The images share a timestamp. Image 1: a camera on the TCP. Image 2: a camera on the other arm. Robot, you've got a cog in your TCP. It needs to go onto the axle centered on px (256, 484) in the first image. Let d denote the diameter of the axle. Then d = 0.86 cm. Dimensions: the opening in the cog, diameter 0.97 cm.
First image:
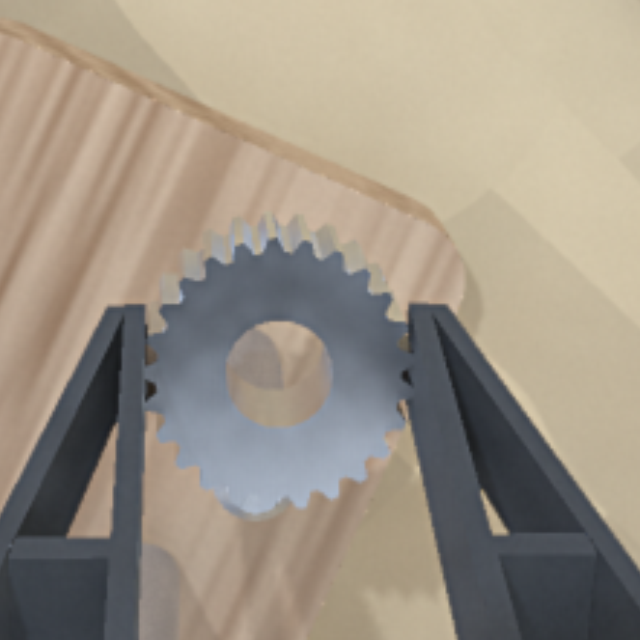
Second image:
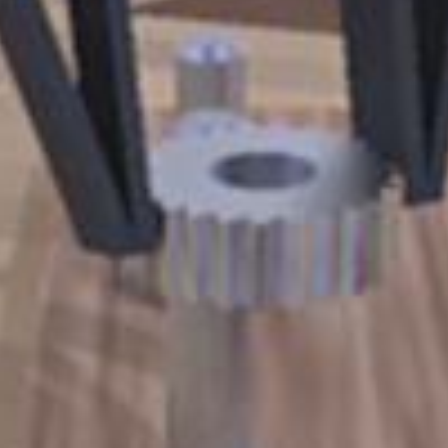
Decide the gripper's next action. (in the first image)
Shift the cog 3.5 mm left and 14.5 mm away from the camera. Then slide it straight on.
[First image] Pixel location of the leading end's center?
(273, 339)
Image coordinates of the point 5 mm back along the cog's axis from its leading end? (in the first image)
(276, 360)
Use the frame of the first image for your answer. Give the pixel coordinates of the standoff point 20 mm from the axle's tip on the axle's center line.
(269, 603)
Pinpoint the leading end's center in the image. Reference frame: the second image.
(261, 254)
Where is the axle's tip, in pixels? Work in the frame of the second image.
(208, 215)
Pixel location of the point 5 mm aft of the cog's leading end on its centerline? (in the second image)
(262, 202)
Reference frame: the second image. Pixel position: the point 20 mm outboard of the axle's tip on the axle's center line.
(209, 11)
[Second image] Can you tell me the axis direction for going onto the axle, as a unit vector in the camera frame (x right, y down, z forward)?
[0.03, 0.87, 0.49]
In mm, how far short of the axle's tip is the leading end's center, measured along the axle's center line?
1.9 mm
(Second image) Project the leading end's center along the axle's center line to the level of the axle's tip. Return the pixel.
(261, 274)
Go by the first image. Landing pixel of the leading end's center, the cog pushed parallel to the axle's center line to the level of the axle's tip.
(271, 332)
